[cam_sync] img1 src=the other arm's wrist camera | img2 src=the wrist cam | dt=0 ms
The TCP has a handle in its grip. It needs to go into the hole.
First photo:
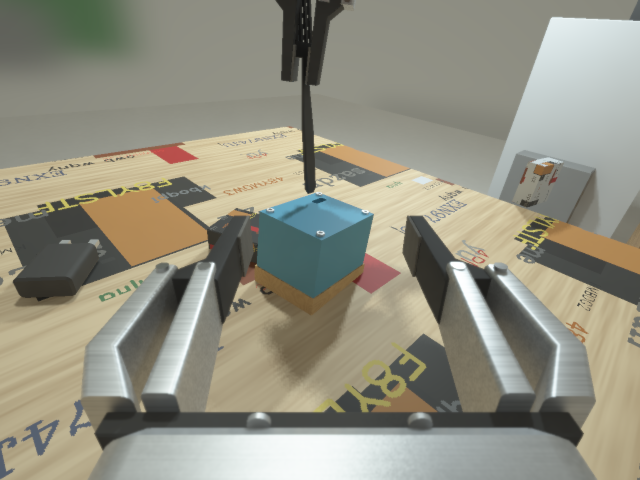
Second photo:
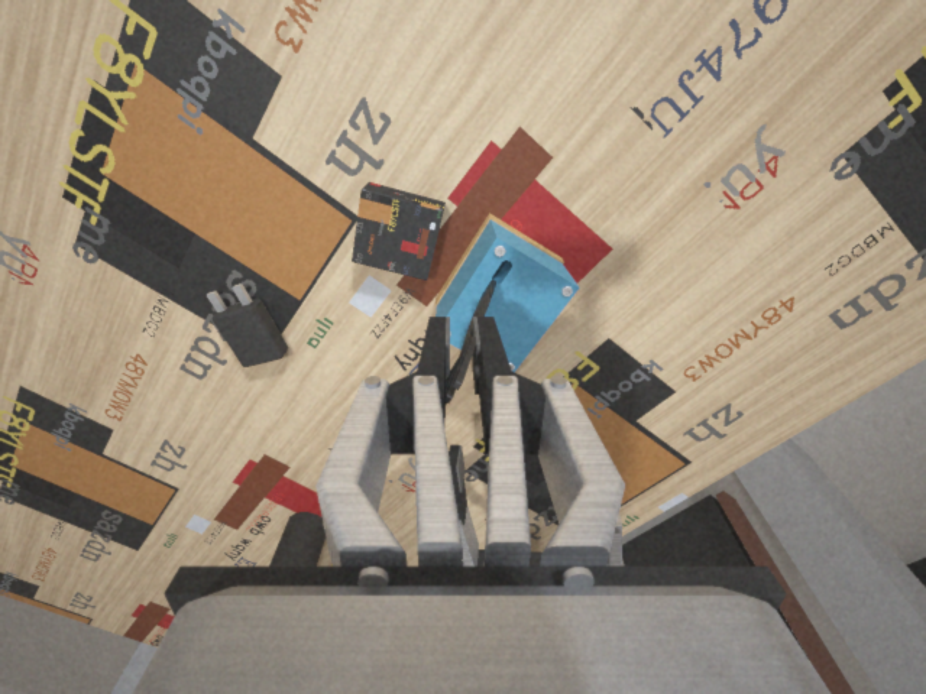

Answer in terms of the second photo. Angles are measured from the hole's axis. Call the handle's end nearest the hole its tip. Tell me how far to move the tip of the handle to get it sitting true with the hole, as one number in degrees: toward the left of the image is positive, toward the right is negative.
8°

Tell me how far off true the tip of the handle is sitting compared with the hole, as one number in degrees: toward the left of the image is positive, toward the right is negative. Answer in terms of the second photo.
-8°

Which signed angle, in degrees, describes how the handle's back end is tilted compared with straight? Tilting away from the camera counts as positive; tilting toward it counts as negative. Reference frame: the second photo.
-8°

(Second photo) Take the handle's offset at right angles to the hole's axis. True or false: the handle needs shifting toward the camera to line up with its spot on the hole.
True

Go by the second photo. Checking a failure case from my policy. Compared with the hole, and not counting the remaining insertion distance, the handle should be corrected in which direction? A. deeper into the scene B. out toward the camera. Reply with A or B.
B

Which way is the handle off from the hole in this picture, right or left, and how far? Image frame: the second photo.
Left, 9.0 mm

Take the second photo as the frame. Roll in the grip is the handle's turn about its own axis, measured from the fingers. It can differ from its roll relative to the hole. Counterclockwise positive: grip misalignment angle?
-30°

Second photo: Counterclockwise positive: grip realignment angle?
+30°
